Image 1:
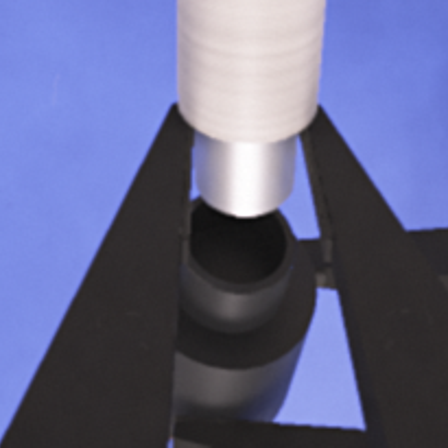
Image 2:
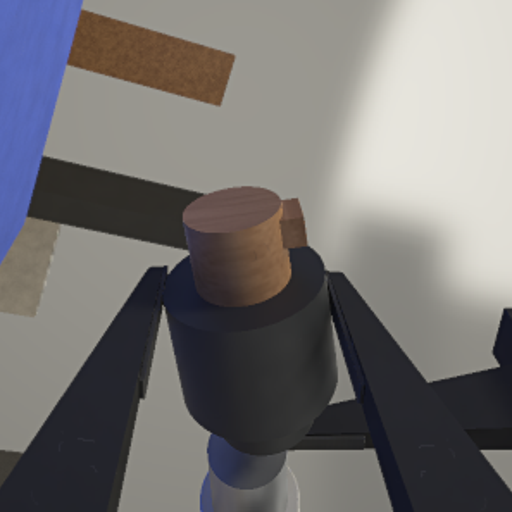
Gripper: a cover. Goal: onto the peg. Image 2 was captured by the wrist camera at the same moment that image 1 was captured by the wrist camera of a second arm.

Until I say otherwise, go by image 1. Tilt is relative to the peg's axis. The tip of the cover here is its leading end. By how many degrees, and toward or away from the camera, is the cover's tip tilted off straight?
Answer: 5 degrees, toward the camera.
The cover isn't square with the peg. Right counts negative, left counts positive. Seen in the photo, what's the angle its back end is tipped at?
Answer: 8°
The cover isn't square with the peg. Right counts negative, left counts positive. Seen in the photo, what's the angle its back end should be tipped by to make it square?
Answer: -8°
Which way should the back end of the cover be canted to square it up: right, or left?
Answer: It should be canted right.
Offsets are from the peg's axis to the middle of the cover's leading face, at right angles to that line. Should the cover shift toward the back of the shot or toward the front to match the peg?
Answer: Toward the back
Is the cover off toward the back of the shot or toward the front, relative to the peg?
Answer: Toward the front
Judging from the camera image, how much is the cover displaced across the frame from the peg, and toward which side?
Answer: 1.3 mm toward the left
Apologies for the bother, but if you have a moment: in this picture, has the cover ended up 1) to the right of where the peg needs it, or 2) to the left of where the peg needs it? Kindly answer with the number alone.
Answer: 2
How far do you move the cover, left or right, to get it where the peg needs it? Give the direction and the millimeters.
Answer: 1.3 mm right
